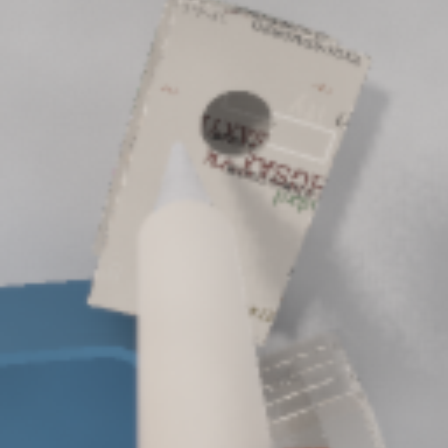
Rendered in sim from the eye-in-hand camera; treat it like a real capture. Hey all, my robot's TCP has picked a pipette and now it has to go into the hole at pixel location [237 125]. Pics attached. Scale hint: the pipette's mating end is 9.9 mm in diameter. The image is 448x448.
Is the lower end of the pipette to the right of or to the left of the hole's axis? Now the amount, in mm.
left, 12.3 mm
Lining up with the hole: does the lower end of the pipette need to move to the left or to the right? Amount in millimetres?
right, 12.3 mm
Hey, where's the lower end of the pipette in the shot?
[178, 147]
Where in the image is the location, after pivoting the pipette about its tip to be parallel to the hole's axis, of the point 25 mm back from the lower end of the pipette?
[188, 190]
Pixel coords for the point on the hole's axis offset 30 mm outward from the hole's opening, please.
[259, 164]
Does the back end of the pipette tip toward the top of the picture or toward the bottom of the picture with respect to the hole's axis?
down
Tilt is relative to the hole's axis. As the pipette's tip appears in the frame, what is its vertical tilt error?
Tip tilted up
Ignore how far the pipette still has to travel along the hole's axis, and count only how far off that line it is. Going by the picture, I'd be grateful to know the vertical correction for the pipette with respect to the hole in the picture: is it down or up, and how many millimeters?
Down, 2.6 mm
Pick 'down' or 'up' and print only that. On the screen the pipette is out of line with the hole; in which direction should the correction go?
down
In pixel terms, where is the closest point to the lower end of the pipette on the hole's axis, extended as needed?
[257, 161]
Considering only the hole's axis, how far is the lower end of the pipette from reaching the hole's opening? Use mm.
Unclear from nearly end-on: roughly 15 to 34 mm. A side view would help.
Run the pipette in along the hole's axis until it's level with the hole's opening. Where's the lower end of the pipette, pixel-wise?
[170, 113]
